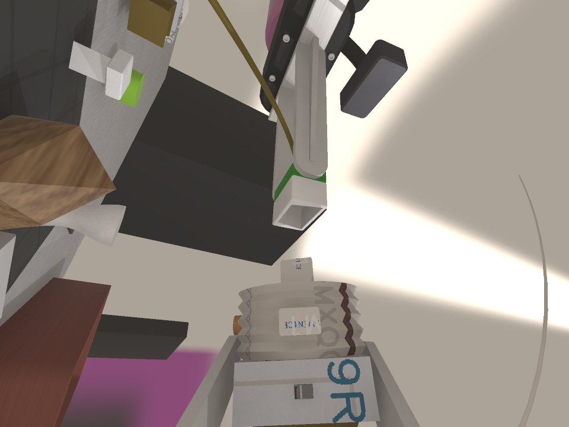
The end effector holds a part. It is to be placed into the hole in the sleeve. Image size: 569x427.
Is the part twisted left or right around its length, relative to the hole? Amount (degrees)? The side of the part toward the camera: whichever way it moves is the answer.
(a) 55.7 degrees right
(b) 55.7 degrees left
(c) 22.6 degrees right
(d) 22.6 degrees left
d
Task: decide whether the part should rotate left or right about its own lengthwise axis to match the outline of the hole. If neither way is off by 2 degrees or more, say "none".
right
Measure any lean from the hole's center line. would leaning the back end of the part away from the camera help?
no
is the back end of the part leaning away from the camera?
yes
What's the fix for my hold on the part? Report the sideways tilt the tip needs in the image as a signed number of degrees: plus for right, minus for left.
4.8°
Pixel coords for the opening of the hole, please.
(297, 216)
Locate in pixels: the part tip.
(296, 265)
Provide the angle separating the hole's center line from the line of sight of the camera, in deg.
62.8 degrees
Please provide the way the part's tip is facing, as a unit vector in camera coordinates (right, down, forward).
[-0.04, -0.89, 0.45]
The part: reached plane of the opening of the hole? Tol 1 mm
no
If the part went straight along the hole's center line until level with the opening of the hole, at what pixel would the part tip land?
(297, 216)
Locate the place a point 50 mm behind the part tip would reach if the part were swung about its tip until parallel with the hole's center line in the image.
(293, 384)
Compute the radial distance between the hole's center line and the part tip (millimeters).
0.3 mm
